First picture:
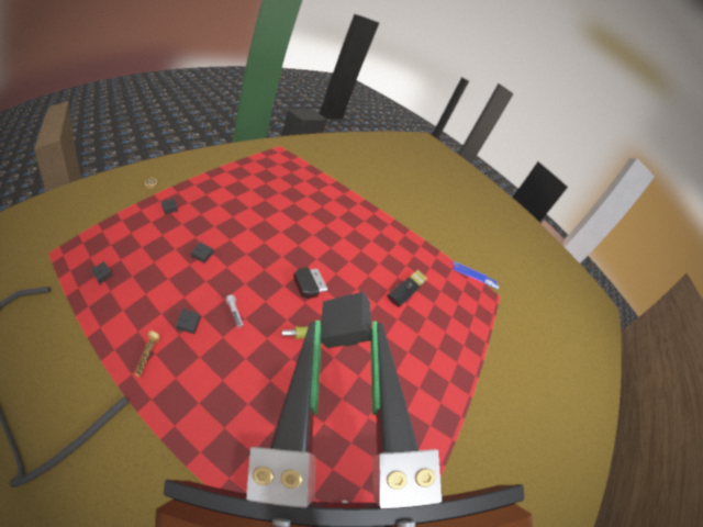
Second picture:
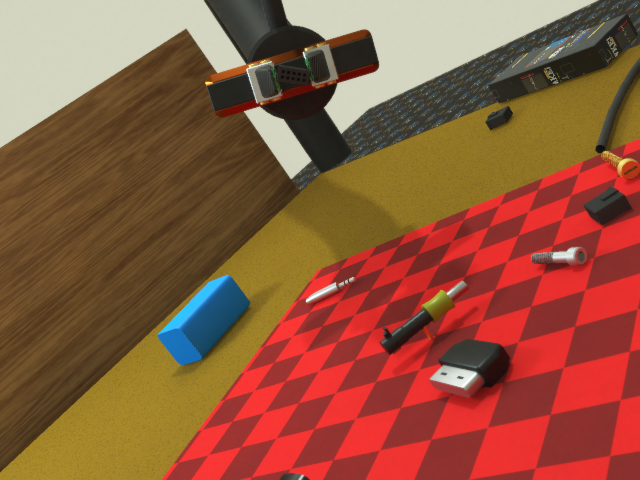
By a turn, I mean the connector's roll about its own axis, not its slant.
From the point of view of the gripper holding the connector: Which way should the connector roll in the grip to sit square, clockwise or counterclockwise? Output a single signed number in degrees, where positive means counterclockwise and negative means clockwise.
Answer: -25
